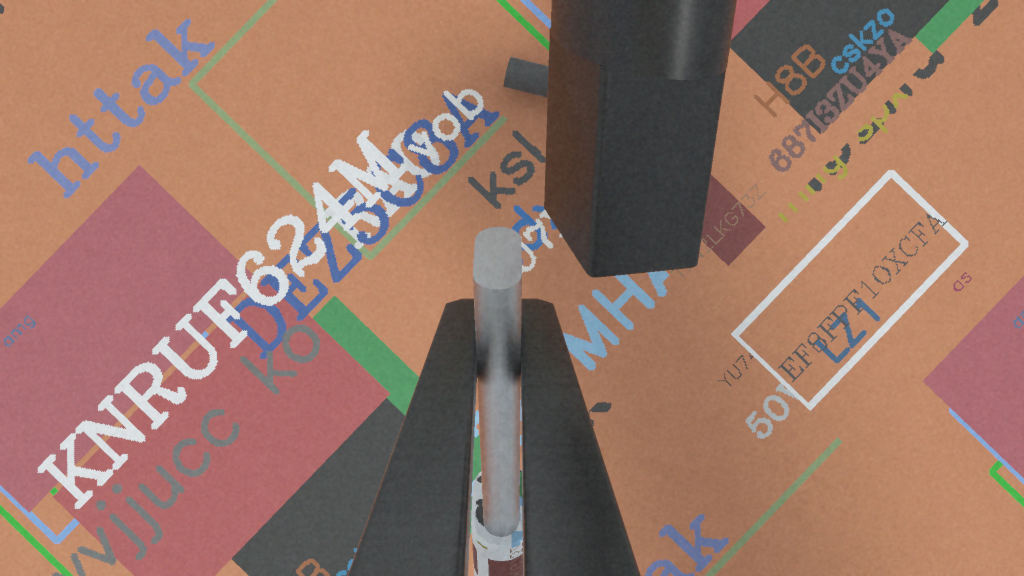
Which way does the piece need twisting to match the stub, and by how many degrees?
Clockwise, 13°
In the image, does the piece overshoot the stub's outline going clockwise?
No.
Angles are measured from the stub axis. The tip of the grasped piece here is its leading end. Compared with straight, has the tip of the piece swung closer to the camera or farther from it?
closer
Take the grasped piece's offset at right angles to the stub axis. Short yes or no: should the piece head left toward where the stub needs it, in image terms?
Yes
